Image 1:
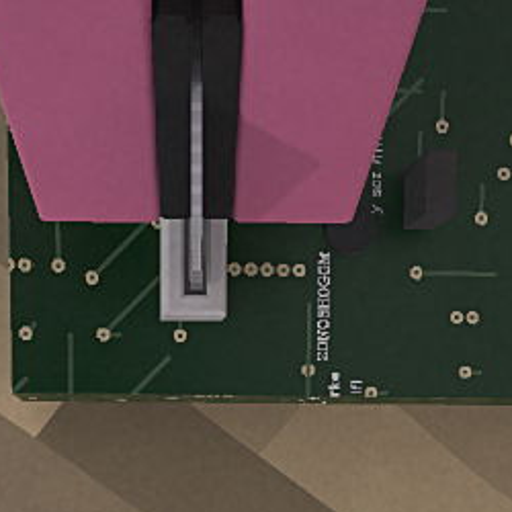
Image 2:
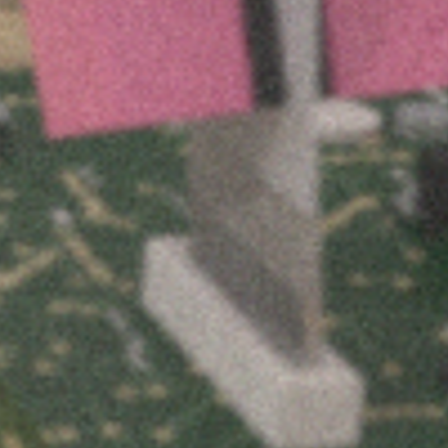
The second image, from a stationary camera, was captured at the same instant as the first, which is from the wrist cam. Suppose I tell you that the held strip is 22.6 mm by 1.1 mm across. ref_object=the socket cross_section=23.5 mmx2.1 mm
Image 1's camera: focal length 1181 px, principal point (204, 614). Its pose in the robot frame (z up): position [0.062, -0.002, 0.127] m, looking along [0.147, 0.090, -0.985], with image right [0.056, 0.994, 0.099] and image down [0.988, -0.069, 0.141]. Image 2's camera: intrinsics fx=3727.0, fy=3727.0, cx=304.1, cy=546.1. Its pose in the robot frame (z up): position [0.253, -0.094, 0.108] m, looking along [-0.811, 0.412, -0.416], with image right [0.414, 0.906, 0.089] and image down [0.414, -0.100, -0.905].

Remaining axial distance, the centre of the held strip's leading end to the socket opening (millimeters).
0 mm

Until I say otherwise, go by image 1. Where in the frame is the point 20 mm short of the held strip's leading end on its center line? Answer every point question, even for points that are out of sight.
(196, 89)

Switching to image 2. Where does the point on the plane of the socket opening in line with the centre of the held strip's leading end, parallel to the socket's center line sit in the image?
(251, 304)

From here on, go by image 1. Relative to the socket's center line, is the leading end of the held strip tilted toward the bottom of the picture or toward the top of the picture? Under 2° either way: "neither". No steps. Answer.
neither

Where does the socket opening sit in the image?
(196, 160)

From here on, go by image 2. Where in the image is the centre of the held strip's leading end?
(252, 297)

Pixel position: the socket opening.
(251, 303)

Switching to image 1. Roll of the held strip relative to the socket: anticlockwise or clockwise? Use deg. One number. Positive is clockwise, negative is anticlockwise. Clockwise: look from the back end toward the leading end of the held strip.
0

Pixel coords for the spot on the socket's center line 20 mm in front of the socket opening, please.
(221, 96)

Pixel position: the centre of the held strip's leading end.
(196, 161)

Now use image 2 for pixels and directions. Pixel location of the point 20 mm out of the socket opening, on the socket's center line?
(276, 23)

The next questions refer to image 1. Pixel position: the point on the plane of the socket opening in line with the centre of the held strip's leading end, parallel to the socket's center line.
(196, 162)

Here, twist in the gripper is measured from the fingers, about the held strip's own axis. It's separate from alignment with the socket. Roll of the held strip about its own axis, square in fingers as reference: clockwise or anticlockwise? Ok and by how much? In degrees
0°

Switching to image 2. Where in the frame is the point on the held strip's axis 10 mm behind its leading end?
(250, 159)

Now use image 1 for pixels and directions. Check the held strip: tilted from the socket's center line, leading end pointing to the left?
no

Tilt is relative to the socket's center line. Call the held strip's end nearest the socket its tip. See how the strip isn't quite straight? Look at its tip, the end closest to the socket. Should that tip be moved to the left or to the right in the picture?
Left

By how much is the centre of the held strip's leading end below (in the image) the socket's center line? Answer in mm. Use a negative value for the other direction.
0

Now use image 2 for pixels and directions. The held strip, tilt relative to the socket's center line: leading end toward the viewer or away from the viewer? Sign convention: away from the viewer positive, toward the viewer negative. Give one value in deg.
+1
